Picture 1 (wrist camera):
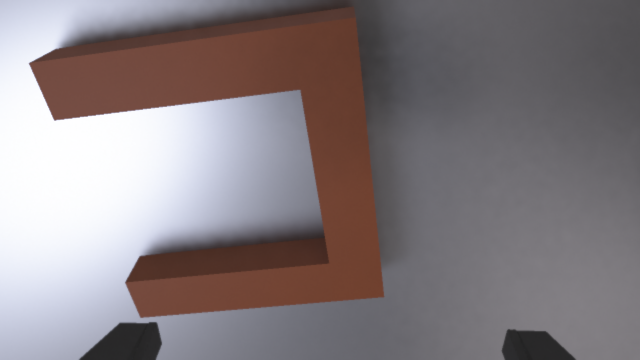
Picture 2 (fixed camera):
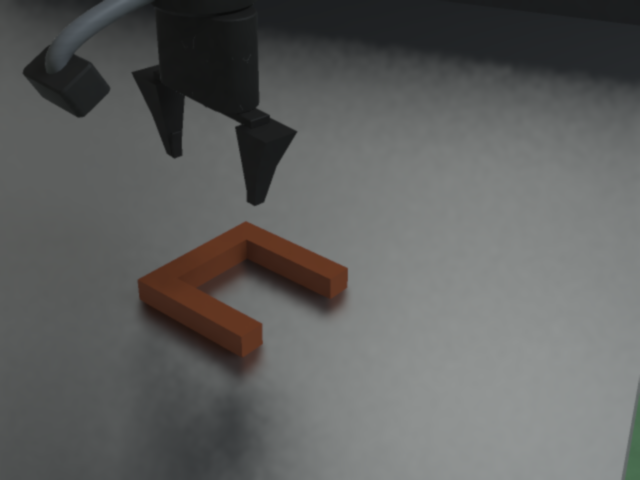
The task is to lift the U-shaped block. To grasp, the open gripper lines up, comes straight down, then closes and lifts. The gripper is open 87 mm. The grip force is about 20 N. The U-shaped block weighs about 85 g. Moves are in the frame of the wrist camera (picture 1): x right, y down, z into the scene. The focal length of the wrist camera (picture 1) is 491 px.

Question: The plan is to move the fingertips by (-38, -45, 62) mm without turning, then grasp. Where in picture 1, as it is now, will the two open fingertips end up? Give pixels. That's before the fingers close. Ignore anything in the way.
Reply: (113, 164) and (341, 166)

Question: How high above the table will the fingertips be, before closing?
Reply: 3 mm

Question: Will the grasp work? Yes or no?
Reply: No

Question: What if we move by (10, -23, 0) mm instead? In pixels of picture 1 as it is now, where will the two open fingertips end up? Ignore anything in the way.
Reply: (200, 242) and (544, 248)

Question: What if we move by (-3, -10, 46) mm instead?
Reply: (195, 263) and (445, 267)

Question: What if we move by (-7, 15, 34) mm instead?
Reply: (173, 346) and (442, 351)

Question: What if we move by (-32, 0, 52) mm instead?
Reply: (119, 287) and (360, 292)

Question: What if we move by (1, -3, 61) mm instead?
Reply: (213, 274) and (444, 278)

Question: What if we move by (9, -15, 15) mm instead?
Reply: (207, 262) and (514, 267)
